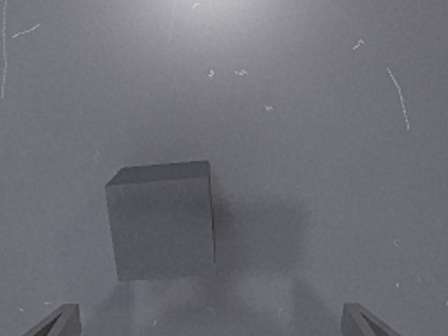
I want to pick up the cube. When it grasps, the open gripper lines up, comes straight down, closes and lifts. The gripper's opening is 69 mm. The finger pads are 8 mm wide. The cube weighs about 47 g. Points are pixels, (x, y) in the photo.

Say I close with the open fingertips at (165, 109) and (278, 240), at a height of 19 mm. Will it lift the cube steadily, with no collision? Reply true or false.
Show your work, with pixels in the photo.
Way in: clear.
The fingers overlap it by 18 mm from their tips.
They meet a corner or a slope.
That's too steep for friction to hold.
Answer: false
